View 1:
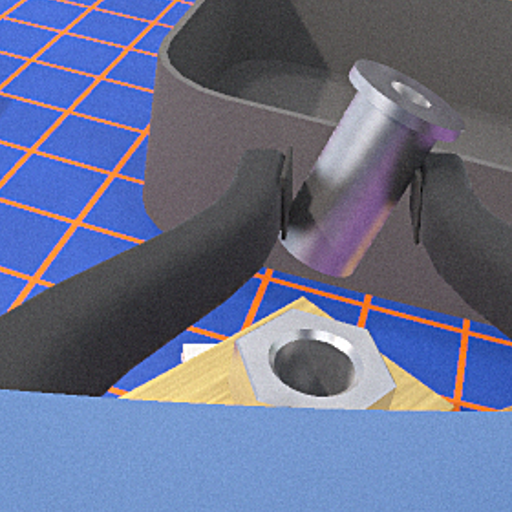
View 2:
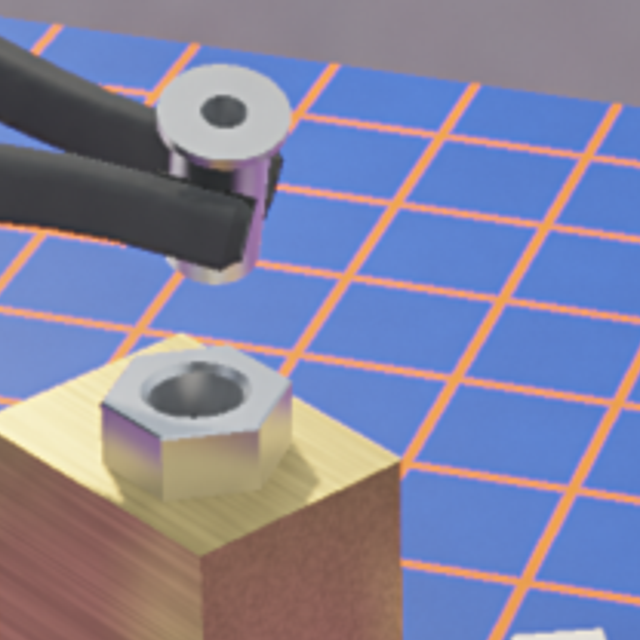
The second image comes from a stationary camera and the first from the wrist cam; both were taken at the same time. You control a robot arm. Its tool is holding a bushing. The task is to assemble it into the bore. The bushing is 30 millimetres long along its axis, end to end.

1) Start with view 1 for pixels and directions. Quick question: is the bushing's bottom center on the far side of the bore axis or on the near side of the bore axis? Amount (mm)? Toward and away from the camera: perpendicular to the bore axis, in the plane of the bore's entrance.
1.8 mm to the far side

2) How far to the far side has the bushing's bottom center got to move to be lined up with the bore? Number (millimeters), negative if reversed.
-1.8

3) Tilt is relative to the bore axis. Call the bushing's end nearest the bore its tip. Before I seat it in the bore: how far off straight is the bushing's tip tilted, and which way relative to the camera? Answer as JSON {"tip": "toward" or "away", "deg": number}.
{"tip": "toward", "deg": 10}

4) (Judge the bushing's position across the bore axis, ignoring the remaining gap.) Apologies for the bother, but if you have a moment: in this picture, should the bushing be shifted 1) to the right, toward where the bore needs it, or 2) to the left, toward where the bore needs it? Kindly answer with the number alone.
1

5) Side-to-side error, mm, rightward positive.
-4.6 mm
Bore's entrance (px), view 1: [316, 361]
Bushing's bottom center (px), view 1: [316, 248]
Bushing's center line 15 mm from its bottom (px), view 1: [362, 173]
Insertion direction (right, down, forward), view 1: [-0.17, 0.84, 0.52]
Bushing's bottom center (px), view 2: [212, 248]
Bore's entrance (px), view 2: [195, 389]
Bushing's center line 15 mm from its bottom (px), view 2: [218, 181]
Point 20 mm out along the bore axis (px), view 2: [192, 276]
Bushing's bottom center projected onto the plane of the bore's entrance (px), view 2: [216, 376]
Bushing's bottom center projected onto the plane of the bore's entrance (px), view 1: [292, 349]
